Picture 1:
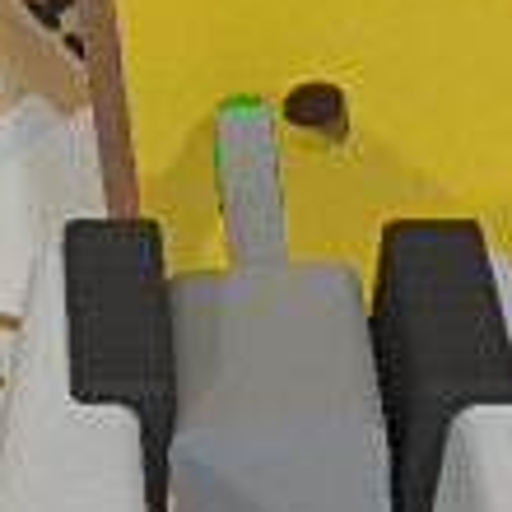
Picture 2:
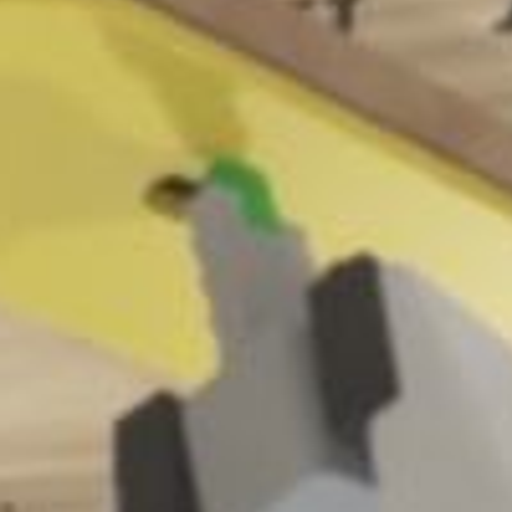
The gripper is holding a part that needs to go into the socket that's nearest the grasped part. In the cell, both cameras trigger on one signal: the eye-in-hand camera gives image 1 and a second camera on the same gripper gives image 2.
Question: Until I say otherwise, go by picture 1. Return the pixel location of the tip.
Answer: (242, 126)

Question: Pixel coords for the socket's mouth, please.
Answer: (316, 118)

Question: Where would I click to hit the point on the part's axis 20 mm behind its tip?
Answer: (260, 300)

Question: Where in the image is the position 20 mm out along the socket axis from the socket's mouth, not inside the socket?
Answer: (350, 288)

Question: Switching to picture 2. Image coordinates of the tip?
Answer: (234, 180)

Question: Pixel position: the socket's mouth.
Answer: (179, 199)

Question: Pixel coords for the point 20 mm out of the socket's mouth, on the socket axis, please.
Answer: (213, 370)

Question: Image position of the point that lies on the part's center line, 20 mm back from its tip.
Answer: (279, 349)

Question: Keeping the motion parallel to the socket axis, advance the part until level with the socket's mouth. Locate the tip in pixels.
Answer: (230, 165)

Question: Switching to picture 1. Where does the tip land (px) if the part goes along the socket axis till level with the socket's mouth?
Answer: (240, 112)

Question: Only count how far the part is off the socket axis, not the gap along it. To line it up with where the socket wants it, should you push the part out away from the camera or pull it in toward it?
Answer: Push out

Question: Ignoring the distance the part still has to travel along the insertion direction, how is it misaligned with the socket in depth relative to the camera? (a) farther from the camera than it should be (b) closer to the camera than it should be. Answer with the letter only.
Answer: b

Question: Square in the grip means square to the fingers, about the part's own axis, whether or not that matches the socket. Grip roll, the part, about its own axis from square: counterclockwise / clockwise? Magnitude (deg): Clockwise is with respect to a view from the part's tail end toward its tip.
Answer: counterclockwise, 7°

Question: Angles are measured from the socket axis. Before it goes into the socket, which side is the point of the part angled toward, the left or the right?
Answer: It's angled toward the right.

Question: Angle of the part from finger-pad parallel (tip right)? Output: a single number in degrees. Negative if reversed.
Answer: 3
